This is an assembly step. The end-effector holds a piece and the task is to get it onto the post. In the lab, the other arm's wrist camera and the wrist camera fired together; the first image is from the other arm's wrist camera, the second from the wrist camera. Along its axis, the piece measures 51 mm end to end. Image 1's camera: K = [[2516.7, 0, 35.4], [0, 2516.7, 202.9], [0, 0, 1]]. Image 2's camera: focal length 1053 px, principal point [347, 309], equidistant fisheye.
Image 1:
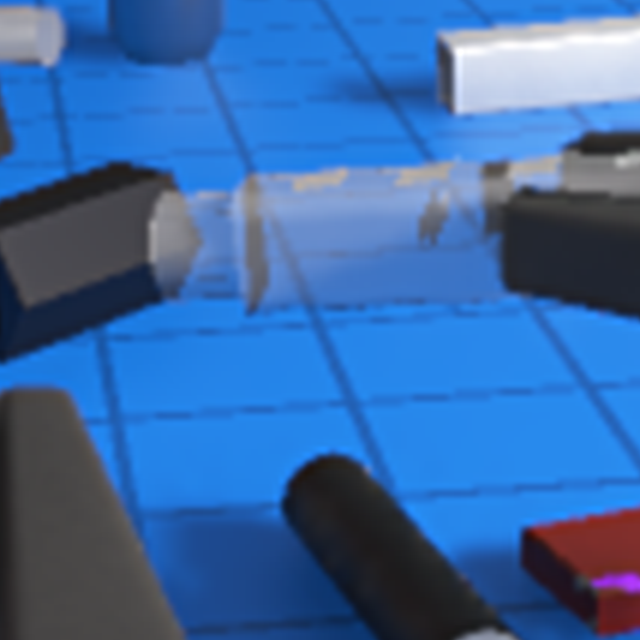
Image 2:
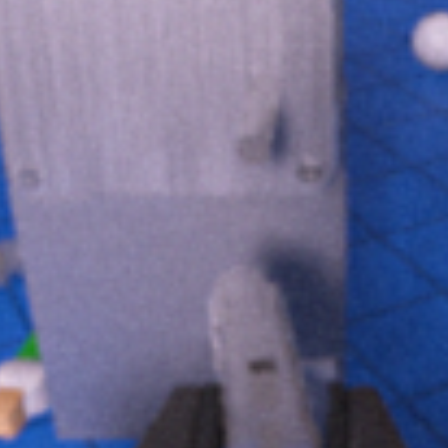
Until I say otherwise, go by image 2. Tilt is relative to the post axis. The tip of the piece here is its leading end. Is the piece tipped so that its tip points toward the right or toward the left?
Its tip points toward the left.
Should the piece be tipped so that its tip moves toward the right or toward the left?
Its tip should move toward the right.
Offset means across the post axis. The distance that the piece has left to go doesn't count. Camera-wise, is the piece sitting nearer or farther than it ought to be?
farther
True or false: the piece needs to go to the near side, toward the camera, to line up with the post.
True
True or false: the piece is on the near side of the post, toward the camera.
False
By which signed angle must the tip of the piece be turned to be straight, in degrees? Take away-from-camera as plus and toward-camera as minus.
-7°
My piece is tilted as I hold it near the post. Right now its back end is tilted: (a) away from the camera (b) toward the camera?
b
